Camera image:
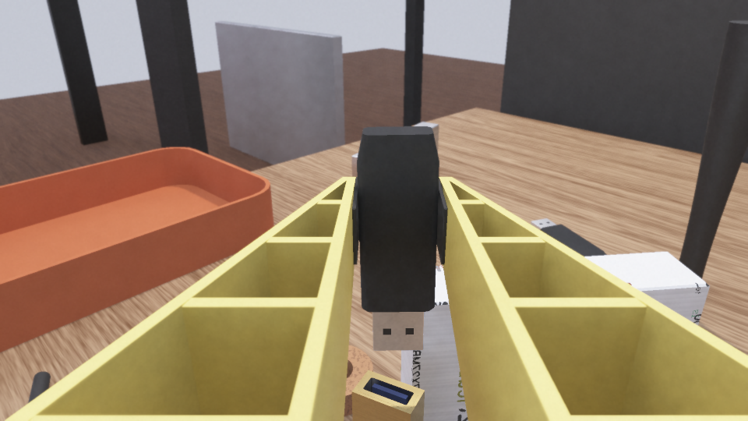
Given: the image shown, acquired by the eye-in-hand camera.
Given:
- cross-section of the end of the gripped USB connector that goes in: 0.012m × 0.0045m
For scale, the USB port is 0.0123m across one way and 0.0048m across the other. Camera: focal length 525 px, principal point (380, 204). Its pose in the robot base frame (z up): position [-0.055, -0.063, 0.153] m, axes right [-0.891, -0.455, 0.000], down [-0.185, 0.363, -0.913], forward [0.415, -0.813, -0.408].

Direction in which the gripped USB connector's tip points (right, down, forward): [0.01, 0.92, 0.40]
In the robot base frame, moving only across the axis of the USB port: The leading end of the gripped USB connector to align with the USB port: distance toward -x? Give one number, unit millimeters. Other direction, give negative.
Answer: -1.9
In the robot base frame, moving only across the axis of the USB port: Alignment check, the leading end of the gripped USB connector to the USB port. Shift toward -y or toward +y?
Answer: +y
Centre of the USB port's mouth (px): (388, 390)
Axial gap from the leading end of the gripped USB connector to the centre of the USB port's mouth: 14.3 mm
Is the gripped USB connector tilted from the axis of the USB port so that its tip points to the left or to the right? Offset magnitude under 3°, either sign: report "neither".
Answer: neither
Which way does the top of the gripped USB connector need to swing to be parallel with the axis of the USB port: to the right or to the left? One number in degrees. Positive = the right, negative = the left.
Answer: 1
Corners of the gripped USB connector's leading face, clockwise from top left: (373, 339), (422, 338), (423, 350), (373, 351)
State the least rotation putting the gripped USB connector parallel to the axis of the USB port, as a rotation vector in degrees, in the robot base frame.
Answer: [0, -1, 0]
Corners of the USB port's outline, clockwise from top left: (371, 377), (414, 392), (406, 405), (362, 389)
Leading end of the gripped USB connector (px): (397, 345)
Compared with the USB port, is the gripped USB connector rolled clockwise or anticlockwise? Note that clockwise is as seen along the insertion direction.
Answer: Anticlockwise
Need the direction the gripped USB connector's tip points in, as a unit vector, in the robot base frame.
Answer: [-0.02, 0.00, -1.00]
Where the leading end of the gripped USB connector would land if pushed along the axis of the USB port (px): (397, 390)
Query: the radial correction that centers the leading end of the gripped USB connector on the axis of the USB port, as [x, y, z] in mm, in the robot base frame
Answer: [1.9, 1.2, 0.0]
